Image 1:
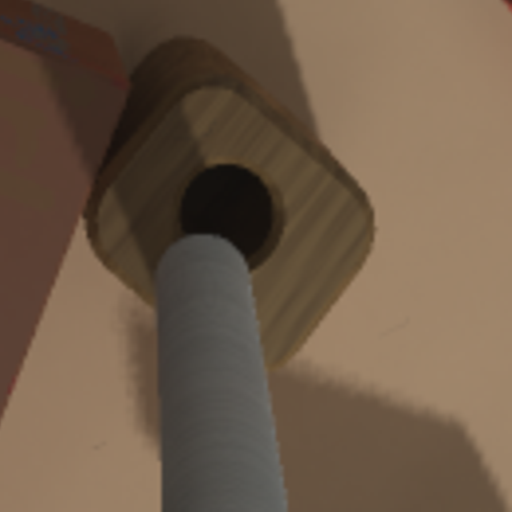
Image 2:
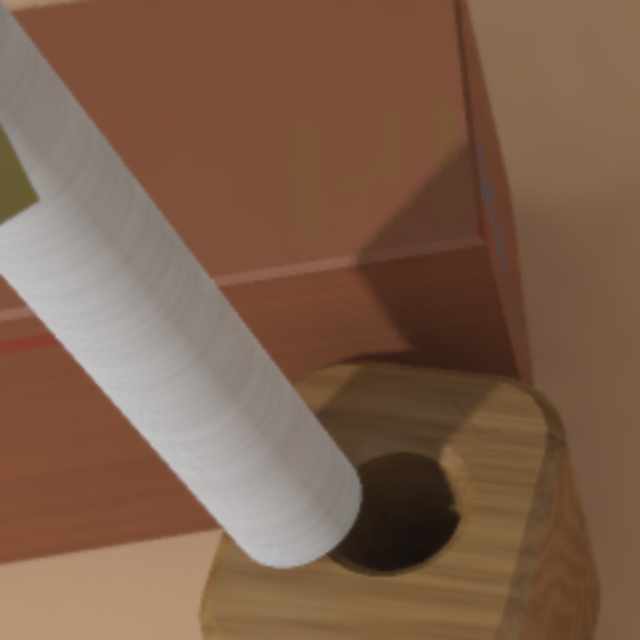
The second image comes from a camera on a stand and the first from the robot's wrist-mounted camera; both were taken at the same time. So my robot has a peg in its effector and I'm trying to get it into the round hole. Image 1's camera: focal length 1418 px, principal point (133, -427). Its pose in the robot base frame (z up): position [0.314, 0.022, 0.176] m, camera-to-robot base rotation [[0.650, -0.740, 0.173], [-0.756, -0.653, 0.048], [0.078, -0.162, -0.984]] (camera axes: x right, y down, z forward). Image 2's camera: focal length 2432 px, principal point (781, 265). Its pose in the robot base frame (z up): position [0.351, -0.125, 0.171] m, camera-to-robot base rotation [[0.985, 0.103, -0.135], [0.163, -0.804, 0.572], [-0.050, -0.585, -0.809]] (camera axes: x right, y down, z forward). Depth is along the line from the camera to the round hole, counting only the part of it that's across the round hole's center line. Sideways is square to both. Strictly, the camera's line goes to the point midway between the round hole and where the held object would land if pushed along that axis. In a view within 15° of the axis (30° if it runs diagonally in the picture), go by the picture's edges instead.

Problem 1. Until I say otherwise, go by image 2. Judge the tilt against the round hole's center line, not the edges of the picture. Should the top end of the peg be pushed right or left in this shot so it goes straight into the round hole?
Right.
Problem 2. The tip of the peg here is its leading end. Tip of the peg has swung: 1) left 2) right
2
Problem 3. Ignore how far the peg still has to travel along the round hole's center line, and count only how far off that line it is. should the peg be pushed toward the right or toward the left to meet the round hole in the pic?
toward the right
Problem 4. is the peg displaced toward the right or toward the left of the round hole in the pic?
toward the left
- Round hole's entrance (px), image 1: (228, 215)
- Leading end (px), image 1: (202, 281)
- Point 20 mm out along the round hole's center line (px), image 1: (255, 269)
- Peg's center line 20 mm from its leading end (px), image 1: (211, 376)
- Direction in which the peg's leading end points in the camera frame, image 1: [0.00, 0.00, 1.00]
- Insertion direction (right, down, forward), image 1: [-0.08, 0.16, 0.98]
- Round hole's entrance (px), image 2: (392, 503)
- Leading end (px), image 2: (297, 507)
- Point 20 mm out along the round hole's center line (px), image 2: (346, 373)
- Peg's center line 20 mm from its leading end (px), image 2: (197, 384)
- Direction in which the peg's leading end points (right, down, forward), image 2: [0.23, 0.56, 0.80]
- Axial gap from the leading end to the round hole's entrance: 1.2 mm
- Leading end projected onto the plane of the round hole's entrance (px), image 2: (300, 514)
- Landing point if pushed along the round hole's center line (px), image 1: (201, 277)
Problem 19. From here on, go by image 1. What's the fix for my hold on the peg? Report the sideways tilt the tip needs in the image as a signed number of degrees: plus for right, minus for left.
-8°
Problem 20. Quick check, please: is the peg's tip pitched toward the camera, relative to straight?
Yes
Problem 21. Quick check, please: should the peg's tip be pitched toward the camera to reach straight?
No
